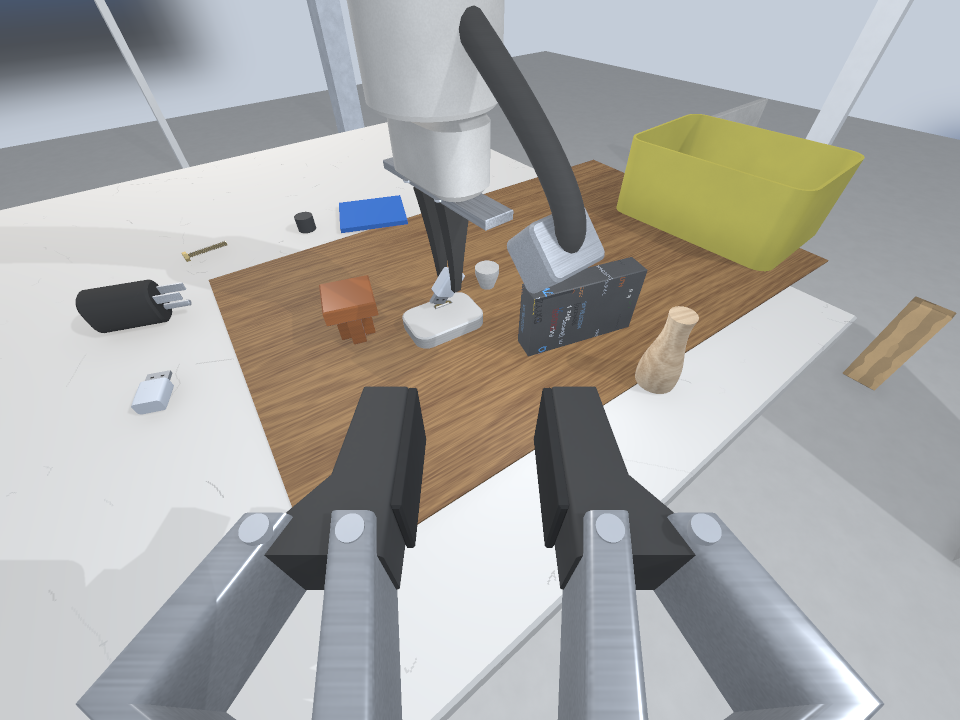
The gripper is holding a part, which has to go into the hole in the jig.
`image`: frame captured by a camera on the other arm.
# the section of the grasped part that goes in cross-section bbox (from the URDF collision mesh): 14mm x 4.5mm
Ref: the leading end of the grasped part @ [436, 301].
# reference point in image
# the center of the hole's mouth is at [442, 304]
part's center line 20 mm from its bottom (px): [448, 281]
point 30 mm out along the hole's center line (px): [439, 271]
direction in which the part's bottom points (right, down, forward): [-0.52, 0.67, 0.53]
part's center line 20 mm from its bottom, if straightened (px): [433, 280]
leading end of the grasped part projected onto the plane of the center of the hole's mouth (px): [436, 306]
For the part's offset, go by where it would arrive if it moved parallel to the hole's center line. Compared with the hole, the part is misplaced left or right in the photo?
Left
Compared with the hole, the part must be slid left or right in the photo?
Right
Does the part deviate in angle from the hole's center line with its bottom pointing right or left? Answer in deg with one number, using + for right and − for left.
-32
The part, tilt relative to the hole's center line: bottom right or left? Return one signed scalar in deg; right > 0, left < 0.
-32
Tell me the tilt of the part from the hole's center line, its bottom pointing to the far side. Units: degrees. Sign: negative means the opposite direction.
-3
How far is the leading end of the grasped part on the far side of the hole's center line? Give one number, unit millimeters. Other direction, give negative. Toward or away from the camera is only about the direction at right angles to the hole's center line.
-1.6
